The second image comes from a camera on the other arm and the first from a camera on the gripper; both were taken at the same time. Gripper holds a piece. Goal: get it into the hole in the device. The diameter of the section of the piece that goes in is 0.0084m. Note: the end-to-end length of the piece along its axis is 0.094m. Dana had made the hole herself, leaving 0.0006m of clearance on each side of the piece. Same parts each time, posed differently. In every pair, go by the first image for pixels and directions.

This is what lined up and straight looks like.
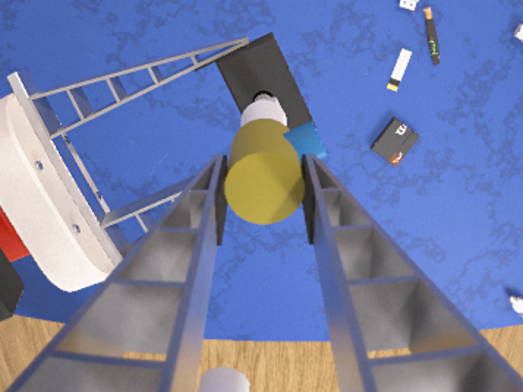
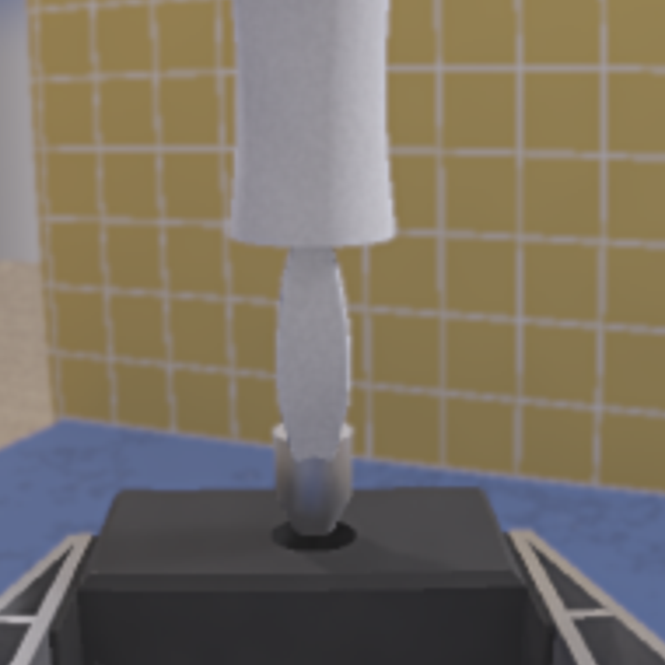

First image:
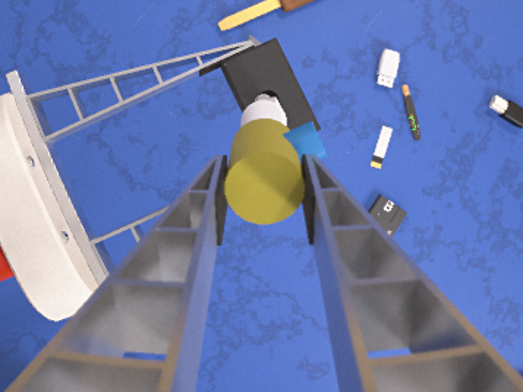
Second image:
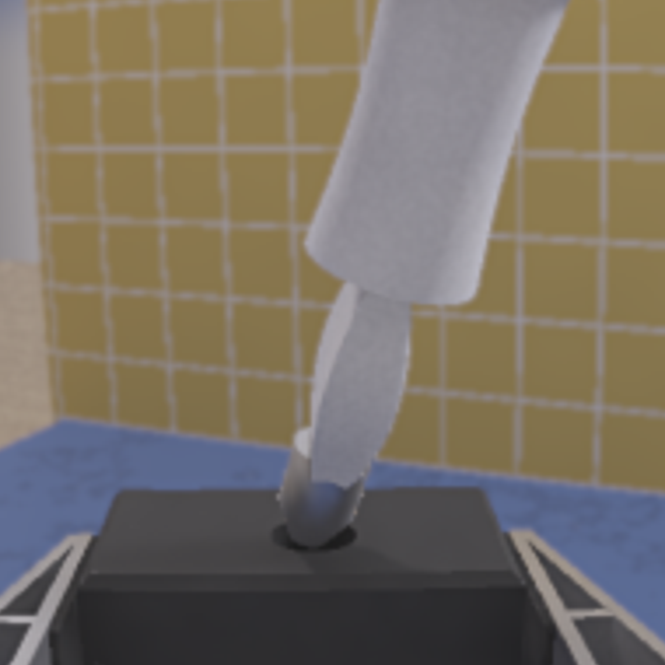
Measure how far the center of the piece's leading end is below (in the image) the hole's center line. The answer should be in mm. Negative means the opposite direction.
+0.3
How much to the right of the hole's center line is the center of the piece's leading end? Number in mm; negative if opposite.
-2.3
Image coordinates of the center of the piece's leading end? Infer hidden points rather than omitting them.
[263, 101]
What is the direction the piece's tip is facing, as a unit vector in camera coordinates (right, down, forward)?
[0.00, -0.18, 0.98]

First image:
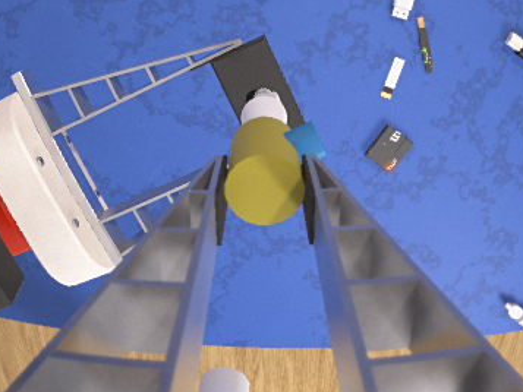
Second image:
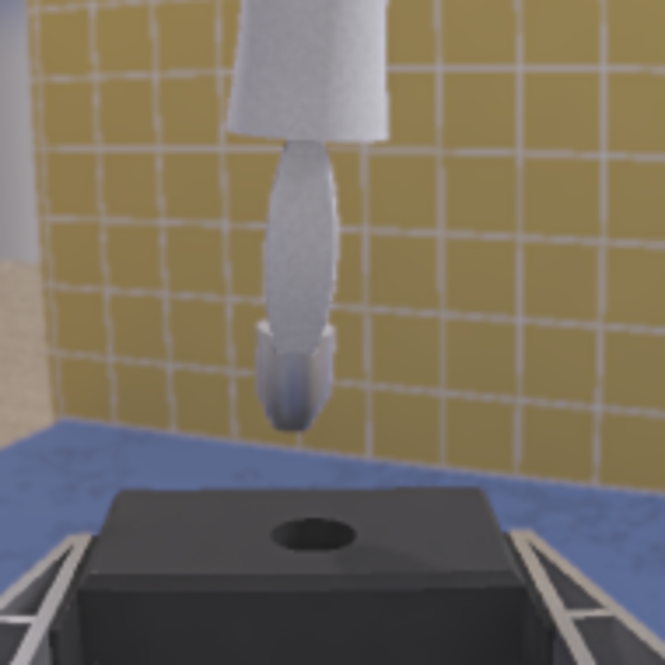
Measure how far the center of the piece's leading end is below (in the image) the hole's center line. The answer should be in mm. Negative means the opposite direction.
-4.3
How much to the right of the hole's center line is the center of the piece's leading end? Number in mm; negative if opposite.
+3.6
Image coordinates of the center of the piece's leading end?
[263, 95]
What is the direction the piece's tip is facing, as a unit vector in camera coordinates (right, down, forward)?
[0.00, -0.21, 0.98]
